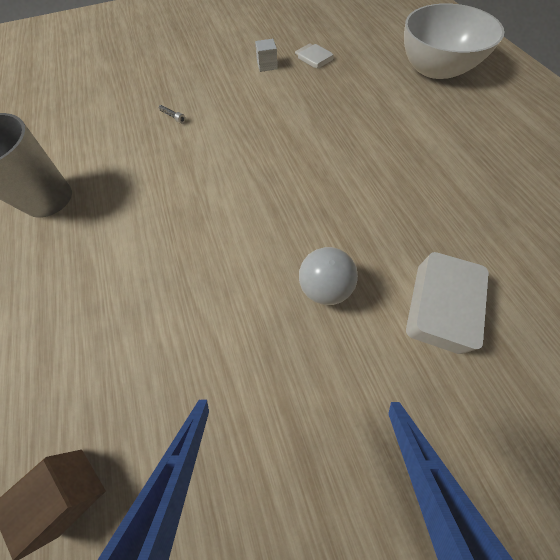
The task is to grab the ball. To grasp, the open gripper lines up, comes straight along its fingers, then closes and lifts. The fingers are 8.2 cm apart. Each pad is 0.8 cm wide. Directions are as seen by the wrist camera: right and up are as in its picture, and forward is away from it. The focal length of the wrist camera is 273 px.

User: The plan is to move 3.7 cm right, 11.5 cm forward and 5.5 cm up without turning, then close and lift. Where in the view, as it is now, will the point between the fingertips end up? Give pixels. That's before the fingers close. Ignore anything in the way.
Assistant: [331, 282]

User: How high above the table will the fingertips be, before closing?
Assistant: 2.7 cm

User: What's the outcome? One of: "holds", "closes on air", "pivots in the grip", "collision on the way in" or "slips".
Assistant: holds
